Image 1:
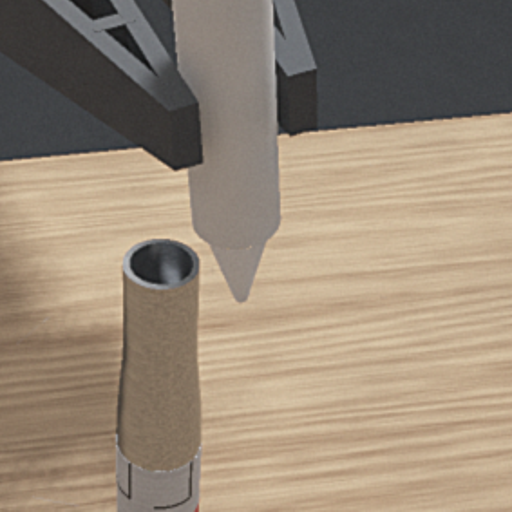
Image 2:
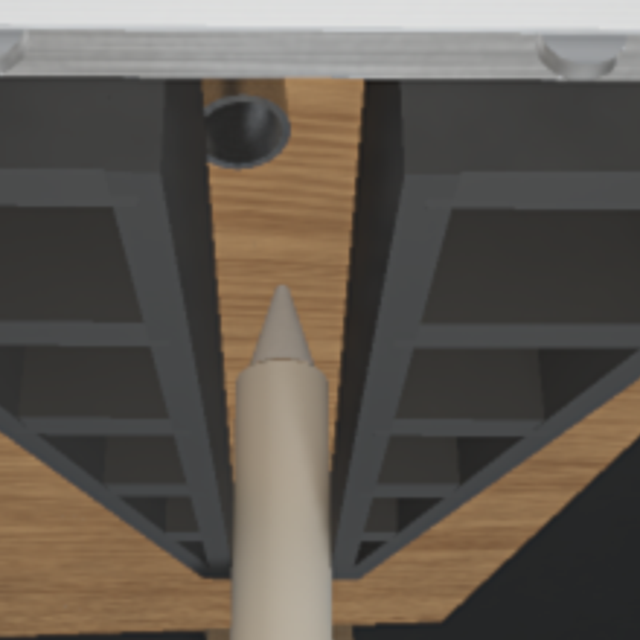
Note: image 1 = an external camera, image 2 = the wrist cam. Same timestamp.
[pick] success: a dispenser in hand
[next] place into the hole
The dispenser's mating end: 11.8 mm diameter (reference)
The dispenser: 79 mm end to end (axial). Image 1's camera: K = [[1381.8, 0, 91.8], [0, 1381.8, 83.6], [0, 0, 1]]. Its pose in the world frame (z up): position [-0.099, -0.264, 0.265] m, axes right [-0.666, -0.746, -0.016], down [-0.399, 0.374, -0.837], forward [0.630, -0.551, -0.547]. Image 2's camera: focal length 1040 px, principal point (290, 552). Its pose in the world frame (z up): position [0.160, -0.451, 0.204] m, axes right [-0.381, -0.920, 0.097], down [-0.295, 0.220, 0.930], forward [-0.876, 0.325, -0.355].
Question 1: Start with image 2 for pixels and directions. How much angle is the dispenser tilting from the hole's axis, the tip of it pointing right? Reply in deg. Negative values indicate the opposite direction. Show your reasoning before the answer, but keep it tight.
Tip at (282, 289)
50 mm back along its center line: (281, 570)
If it were straight, that would be at (313, 569)
The difference has a component of 32.0 px left
At about 6.67 px/mm, that's 32.0 / 6.67 = 4.8 mm
Its back end leans asin(4.8 / 50) = 6° that way, so its tip points right
Answer: +6
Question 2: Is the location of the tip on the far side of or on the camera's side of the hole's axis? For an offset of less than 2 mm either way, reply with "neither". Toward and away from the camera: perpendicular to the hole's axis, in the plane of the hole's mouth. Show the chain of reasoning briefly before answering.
Image 2: tip at (282, 289), hole at (240, 134)
Image 1: tip at (241, 298), hole at (161, 263)
Let g be the gap along the axis, d the offset away from image 2's camera, and s the offset to the right in image 2
s ≈ 3.9 mm
In image 2 it looks 24.6 mm out along the axis: 0.73 g + 0.68 d - 0.01 s = 24.6
In image 1 it looks -5.7 mm out along the axis: 0.76 g - 0.59 d + 0.27 s = -5.7
Solving: g = 10.5 mm, d = 25.0 mm
Answer: far side
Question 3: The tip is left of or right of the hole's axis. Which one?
right
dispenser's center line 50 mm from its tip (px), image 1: (226, 62)
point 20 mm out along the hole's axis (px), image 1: (162, 180)
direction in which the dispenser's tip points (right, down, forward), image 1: [0.11, 0.82, 0.57]
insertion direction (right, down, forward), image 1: [0.02, 0.84, 0.55]
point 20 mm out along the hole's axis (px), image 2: (251, 245)
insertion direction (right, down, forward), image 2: [-0.10, -0.93, 0.35]
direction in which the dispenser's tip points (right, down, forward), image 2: [0.00, -0.93, 0.36]
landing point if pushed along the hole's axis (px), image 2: (276, 238)
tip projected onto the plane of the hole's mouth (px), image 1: (238, 341)
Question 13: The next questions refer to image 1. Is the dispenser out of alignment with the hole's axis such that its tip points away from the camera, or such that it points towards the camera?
away
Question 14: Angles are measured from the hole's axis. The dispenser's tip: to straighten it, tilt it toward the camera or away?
Toward, by 2°.
